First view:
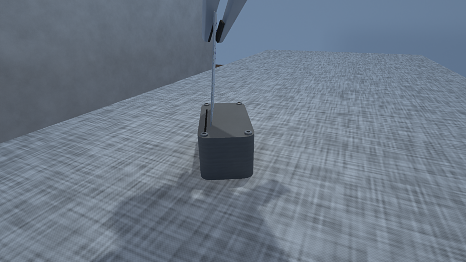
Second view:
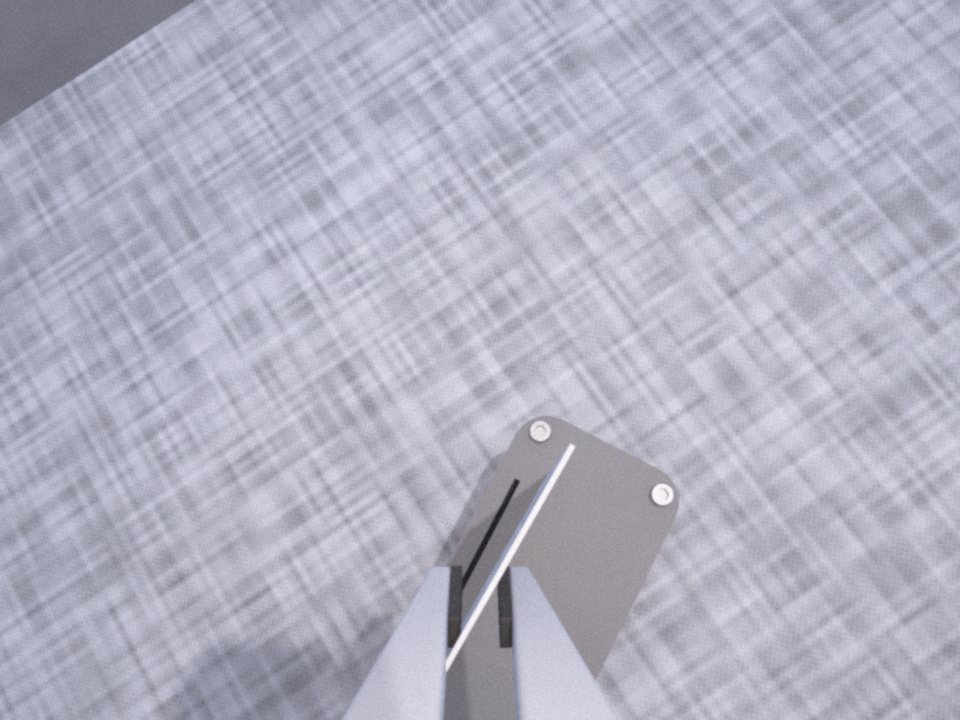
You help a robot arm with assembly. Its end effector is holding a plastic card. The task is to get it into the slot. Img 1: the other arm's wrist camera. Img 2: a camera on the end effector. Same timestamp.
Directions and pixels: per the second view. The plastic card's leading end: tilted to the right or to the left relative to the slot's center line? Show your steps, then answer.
Leading end at [496, 566]
50 mm back along its center line: [491, 580]
If it were straight, that would be at [474, 571]
The difference has a component of 17.7 px to the right
At about 5.1 px/mm, that's 17.7 / 5.1 = 3.5 mm
Its back end leans asin(3.5 / 50) = 4° that way, so its leading end points to the left
Answer: Left

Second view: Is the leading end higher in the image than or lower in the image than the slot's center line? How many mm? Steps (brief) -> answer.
Leading end at [496, 566], slot at [467, 575]
Gap along the axis ≈ 1.6 mm
Pushed straight in, it lands at [497, 566]
Its miss has a component of 9.2 px toward the top of the picture
Scale that way ≈ 4.05 px/mm
Offset = 9.2 / 4.05 = 2.3 mm
Answer: 2.3 mm higher

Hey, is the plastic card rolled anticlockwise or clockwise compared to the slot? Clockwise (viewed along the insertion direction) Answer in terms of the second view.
Clockwise

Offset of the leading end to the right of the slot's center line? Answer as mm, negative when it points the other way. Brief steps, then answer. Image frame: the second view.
Leading end at [496, 566], slot at [467, 575]
Gap along the axis ≈ 1.6 mm
Pushed straight in, it lands at [497, 566]
Its miss has a component of 30.0 px to the right
Scale that way ≈ 3.91 px/mm
Offset = 30.0 / 3.91 = 7.7 mm
Answer: 7.7

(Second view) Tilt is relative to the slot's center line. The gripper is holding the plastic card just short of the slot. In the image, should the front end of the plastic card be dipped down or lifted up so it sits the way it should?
down

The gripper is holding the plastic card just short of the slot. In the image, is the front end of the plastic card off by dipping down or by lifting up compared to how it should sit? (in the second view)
up

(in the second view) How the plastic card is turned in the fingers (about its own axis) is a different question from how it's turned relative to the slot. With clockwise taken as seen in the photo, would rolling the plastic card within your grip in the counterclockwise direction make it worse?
No

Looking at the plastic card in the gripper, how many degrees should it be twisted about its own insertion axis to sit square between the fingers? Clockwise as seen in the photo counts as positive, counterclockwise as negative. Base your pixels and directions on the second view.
-31°
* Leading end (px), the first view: [212, 115]
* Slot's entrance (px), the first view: [206, 119]
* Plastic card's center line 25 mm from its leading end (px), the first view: [213, 88]
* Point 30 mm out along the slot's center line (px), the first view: [204, 86]
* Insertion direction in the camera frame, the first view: [0.01, 0.91, 0.41]
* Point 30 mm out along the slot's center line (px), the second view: [450, 579]
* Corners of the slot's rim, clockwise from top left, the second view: [513, 480], [519, 483], [419, 673], [414, 669]
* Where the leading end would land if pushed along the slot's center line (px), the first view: [212, 116]

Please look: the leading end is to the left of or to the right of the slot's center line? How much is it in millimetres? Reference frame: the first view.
5.9 mm right

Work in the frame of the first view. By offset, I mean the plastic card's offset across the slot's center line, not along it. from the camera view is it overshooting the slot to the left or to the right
to the right
